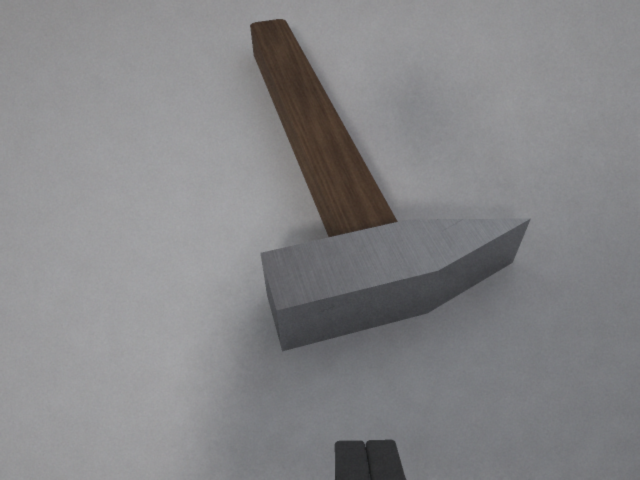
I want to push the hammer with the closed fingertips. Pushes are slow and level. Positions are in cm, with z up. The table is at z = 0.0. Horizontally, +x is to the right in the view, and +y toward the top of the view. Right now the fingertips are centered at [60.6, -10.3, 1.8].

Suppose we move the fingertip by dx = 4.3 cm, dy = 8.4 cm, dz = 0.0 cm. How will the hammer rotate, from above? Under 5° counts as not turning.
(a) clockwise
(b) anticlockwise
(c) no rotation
b
